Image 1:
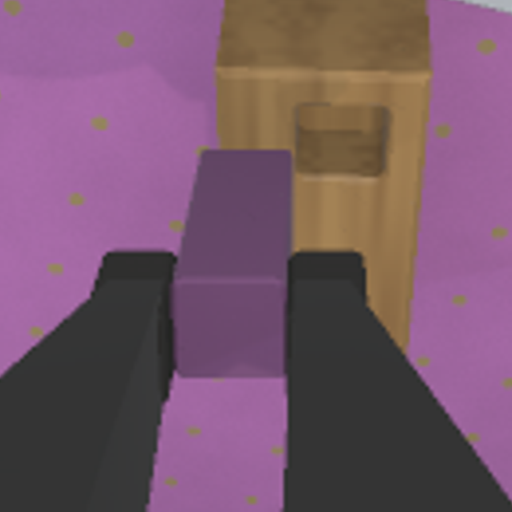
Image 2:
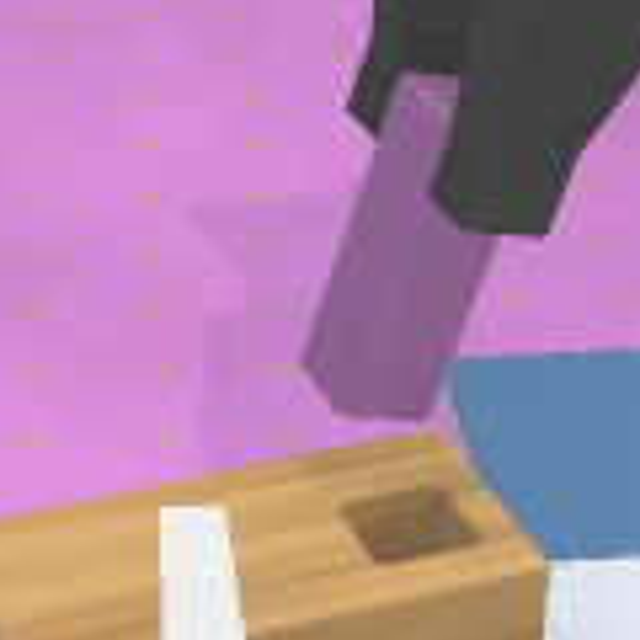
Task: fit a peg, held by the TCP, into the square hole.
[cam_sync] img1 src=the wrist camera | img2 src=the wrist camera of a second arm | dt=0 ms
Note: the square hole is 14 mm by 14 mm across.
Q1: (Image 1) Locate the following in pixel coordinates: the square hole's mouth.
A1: (340, 143)
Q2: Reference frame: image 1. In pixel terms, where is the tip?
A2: (247, 190)
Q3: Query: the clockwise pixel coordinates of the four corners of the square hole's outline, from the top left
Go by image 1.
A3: (295, 106), (389, 108), (384, 179), (294, 177)
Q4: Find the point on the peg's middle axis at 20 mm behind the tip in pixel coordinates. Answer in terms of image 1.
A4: (239, 252)
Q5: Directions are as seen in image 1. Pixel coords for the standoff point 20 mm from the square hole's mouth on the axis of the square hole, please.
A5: (339, 234)
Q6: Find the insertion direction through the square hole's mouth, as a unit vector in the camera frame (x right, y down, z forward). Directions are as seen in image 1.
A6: [0.02, -0.62, 0.79]
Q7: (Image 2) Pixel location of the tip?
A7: (362, 392)
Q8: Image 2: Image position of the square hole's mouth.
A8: (407, 520)
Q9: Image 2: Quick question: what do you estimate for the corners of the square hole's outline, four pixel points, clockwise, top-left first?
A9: (333, 500), (435, 478), (484, 540), (378, 563)
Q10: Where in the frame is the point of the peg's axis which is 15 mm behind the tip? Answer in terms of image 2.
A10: (401, 287)
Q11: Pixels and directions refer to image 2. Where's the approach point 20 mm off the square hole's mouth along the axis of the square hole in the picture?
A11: (417, 382)
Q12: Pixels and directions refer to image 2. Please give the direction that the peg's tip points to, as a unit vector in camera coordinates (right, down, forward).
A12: [-0.27, 0.83, 0.49]
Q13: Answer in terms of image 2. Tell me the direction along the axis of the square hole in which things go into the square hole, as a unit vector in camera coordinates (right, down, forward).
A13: [0.01, 0.82, 0.58]
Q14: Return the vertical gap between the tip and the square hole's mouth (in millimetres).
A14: 10.5 mm
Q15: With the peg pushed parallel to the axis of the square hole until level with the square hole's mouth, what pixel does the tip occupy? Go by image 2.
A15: (358, 462)
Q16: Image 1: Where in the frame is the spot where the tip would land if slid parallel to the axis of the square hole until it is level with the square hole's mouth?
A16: (251, 144)
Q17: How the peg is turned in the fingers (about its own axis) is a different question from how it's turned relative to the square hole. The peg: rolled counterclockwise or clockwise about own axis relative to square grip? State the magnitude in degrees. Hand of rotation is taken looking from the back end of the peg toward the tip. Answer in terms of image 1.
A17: 0°
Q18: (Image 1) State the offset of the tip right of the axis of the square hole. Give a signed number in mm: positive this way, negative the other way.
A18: -13.5
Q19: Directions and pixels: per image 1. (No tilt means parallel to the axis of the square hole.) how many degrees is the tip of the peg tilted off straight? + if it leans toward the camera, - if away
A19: -17°
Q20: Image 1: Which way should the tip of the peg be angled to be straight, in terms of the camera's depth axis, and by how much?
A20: Toward the camera, 17°
